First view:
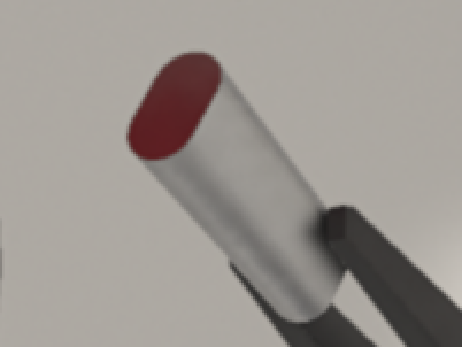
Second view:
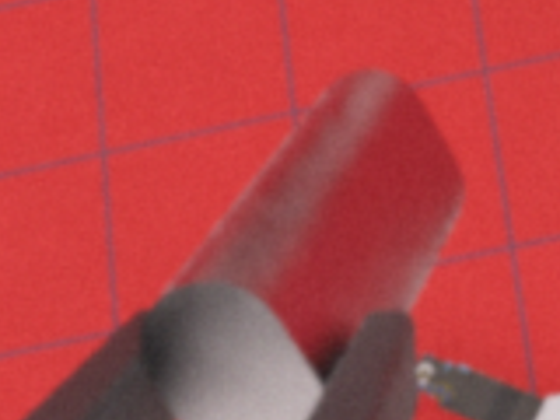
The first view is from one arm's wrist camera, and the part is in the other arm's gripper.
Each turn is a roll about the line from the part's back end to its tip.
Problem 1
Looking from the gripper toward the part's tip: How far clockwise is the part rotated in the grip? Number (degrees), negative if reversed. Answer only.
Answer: -28

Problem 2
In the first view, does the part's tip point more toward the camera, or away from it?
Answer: Toward
